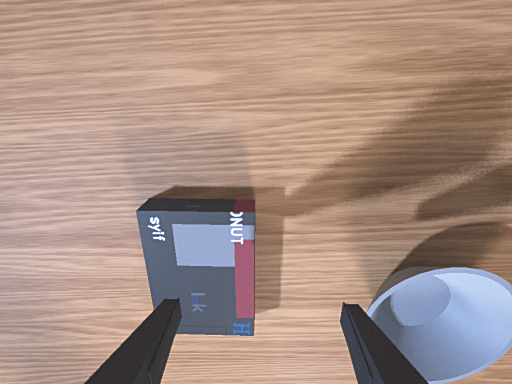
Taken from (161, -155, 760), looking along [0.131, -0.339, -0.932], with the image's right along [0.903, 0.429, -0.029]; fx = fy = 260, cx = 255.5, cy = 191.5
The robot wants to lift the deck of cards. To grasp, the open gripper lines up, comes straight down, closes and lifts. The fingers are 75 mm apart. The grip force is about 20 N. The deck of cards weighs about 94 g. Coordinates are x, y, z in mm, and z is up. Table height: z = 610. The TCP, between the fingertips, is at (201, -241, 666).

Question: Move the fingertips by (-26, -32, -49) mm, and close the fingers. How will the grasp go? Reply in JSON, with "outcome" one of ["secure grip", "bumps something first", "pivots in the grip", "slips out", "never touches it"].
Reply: {"outcome": "secure grip"}

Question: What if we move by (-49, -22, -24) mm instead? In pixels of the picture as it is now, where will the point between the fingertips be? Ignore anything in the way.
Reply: (164, 272)
